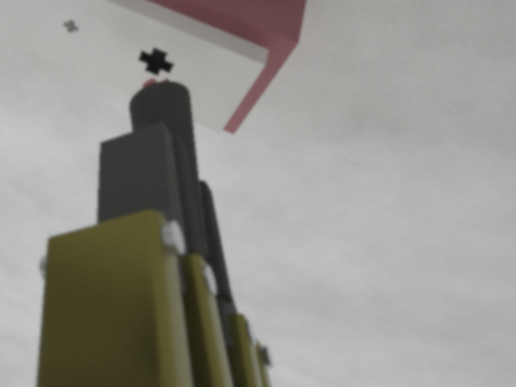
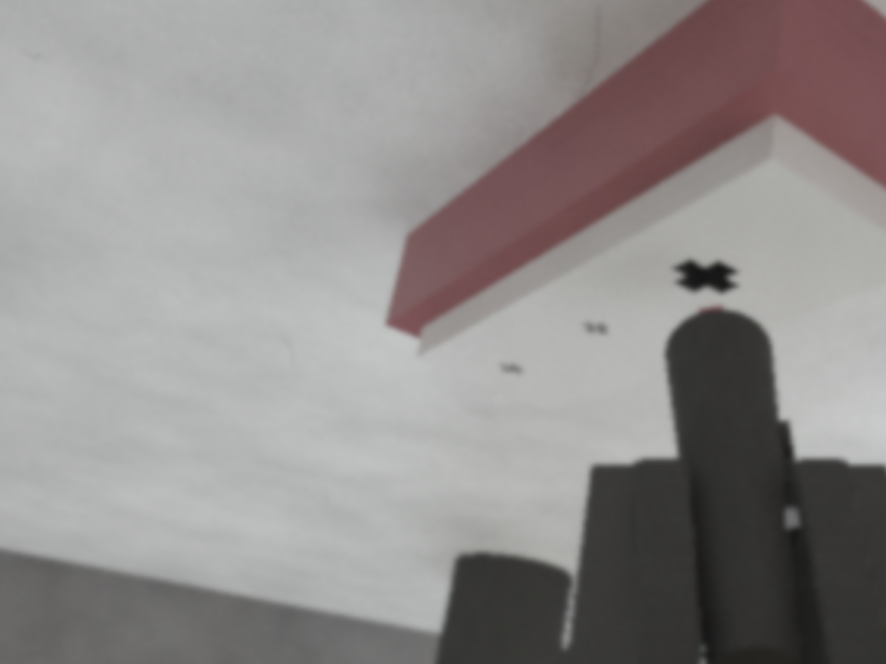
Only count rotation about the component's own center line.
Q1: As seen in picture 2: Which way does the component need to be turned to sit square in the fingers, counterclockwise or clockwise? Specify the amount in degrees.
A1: 14° clockwise
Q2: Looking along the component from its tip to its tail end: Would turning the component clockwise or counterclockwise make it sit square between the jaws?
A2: counterclockwise
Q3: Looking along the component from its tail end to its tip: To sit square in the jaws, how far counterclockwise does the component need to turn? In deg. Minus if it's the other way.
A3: -14
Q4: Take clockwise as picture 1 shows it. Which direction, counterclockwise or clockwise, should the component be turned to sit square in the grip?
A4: clockwise
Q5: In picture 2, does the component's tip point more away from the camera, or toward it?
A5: away
